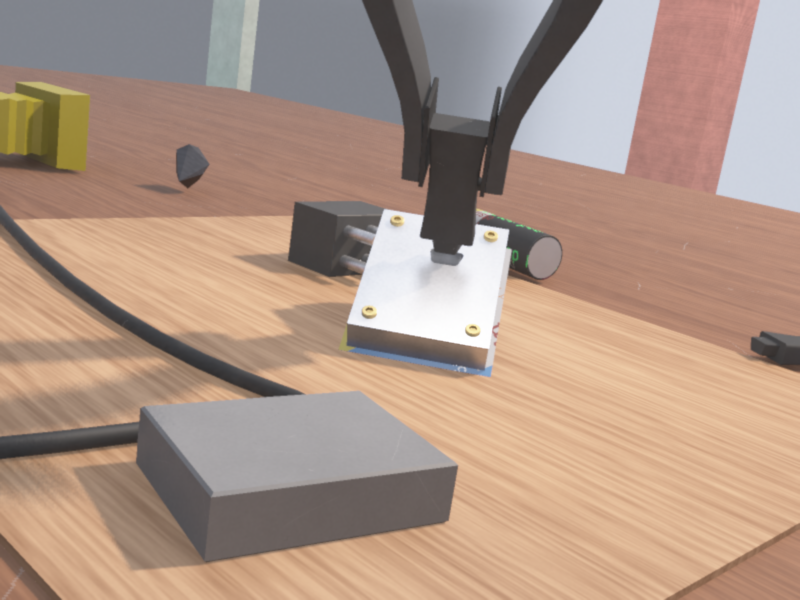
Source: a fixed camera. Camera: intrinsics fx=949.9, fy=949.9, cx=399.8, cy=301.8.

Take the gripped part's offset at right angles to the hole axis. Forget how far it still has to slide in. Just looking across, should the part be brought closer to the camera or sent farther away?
closer
